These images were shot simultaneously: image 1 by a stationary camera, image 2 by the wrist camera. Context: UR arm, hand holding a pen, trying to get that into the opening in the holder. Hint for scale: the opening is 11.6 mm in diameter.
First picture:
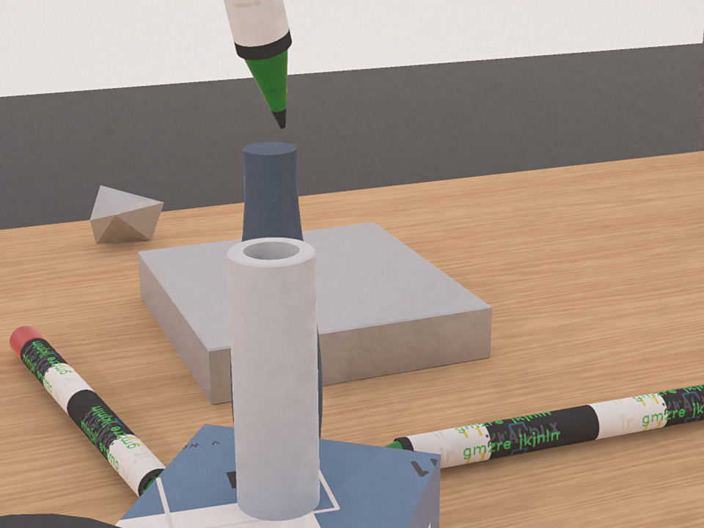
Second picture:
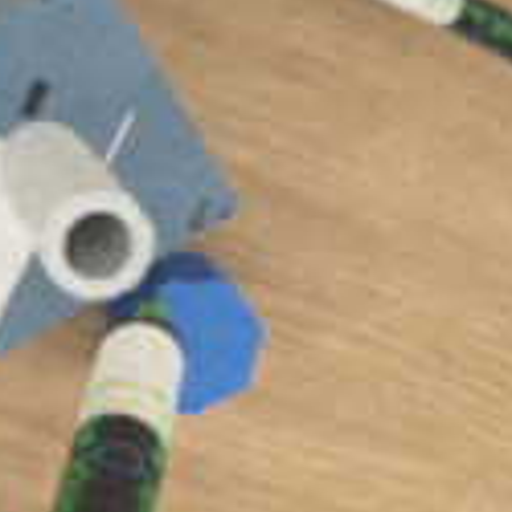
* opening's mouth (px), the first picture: (271, 250)
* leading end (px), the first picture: (282, 127)
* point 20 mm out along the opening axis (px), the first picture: (268, 155)
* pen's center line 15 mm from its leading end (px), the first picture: (267, 60)
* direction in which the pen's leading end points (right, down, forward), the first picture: [0.17, 0.80, 0.58]
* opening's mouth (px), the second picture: (98, 246)
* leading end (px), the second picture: (155, 297)
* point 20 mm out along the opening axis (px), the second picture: (124, 284)
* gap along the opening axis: 25 mm
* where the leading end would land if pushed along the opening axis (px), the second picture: (119, 248)
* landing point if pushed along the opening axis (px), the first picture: (285, 247)

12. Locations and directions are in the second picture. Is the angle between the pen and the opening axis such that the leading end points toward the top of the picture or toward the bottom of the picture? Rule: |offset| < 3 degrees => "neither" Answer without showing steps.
up

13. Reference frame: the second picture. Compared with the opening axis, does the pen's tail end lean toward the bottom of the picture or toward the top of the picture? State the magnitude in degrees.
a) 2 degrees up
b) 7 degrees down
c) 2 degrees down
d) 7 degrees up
b

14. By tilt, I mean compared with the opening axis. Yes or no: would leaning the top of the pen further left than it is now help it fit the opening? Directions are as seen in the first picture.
no

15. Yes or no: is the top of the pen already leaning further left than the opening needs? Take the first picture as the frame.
yes
